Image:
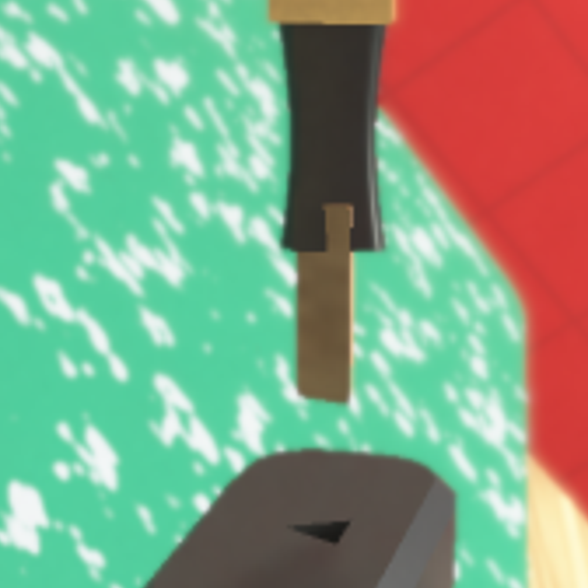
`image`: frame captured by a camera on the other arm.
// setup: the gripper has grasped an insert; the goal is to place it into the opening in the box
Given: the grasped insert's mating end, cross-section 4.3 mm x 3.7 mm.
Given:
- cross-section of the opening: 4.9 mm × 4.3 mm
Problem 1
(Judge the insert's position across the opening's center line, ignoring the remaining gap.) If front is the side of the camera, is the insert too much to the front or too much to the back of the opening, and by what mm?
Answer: Too much to the back, 1.6 mm.

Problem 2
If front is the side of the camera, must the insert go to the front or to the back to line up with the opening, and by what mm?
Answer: To the front, 1.6 mm.

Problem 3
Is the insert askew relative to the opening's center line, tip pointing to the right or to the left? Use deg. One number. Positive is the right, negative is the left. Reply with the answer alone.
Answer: 1
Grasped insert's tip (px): (332, 397)
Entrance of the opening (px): (324, 530)
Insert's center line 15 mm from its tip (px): (332, 172)
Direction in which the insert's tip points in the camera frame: [-0.01, 0.93, 0.38]
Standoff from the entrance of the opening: 9.0 mm
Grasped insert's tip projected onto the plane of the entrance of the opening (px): (331, 522)
